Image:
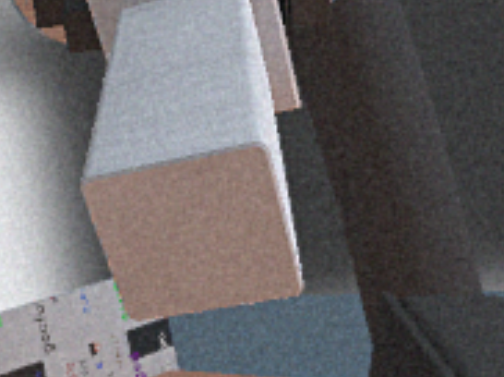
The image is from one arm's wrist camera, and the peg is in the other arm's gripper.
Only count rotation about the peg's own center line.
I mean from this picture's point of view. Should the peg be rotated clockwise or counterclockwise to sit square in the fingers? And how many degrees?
10° clockwise
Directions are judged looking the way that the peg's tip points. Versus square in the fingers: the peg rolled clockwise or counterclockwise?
Clockwise
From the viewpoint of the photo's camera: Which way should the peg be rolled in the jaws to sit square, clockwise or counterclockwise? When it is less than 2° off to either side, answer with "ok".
Clockwise
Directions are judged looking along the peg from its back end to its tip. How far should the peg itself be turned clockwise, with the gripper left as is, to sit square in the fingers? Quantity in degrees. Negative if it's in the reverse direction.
-10
